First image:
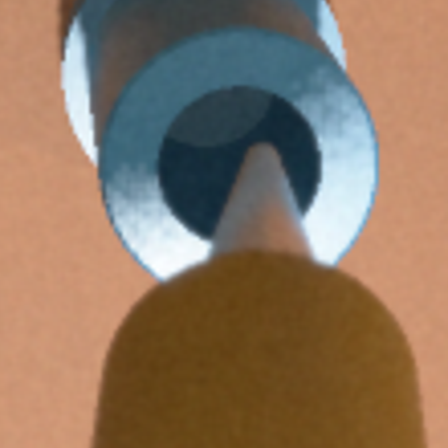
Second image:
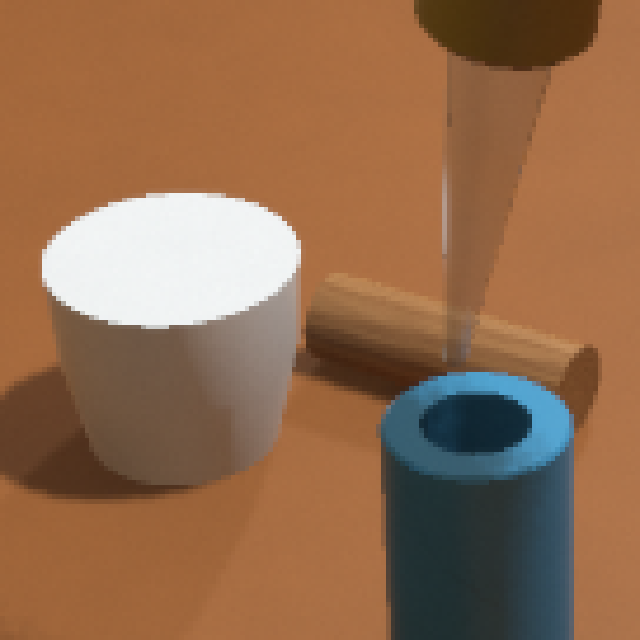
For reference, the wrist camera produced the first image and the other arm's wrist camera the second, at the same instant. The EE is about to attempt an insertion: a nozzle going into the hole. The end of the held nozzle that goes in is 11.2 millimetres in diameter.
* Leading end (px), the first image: (262, 159)
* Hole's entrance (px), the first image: (240, 168)
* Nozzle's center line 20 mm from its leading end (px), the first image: (261, 261)
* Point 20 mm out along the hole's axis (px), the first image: (262, 227)
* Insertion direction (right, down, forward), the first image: [-0.11, -0.24, 0.96]
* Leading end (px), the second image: (454, 360)
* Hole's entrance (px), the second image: (475, 423)
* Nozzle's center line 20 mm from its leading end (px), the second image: (478, 201)
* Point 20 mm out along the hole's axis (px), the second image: (472, 258)
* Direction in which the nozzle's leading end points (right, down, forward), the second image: [-0.10, 0.82, 0.57]
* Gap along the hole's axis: 7.3 mm
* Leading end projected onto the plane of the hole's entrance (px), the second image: (455, 419)
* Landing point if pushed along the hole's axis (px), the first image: (253, 140)

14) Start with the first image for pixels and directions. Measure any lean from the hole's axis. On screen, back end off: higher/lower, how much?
Lower, 8°

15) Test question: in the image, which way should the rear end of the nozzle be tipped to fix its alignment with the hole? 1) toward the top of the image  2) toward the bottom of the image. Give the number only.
1

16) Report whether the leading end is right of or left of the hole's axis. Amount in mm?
1.0 mm right

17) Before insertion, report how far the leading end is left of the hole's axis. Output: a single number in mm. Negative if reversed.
-1.0

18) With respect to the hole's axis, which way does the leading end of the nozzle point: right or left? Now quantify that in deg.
5° right

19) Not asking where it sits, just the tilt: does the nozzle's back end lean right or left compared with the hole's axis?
Left

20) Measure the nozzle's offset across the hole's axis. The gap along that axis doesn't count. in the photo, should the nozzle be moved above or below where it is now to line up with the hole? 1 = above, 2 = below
2

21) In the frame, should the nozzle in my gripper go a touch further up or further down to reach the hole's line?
down
